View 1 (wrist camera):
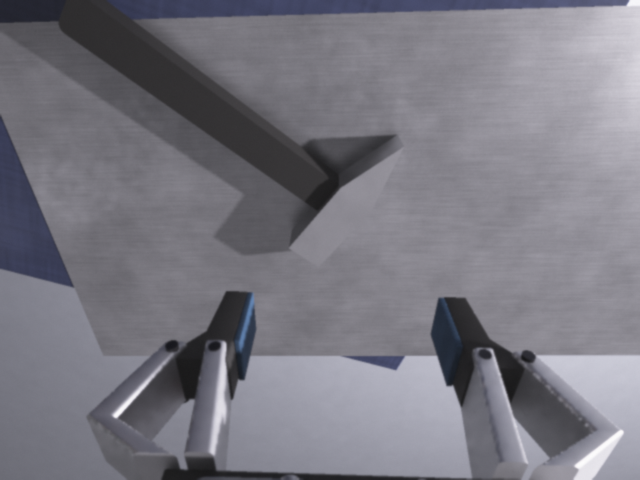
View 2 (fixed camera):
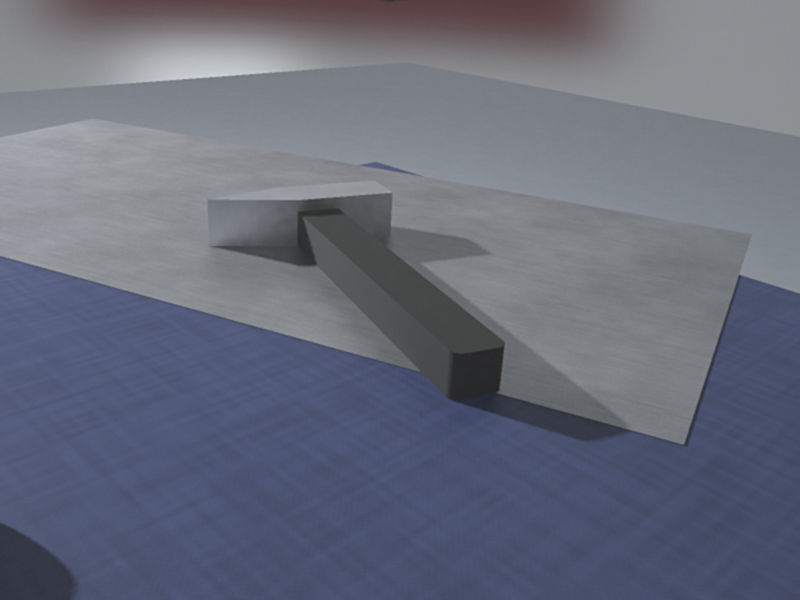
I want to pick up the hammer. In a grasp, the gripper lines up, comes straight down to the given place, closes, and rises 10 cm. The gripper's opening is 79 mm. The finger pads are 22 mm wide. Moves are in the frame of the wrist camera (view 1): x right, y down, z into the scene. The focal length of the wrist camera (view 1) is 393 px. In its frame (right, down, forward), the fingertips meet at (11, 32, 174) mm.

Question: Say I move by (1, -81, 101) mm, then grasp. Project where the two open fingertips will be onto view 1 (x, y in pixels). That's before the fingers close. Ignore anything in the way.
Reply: (279, 169) and (392, 172)

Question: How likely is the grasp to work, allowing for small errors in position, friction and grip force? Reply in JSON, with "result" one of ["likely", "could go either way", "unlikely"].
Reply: {"result": "unlikely"}
